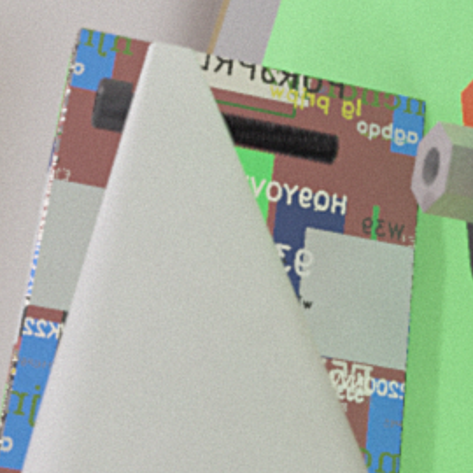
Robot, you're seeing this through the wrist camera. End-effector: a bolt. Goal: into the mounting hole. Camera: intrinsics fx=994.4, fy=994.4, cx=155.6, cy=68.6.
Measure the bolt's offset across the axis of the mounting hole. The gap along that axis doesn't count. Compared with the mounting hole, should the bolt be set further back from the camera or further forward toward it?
Further forward
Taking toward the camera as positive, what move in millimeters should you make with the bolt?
4 mm
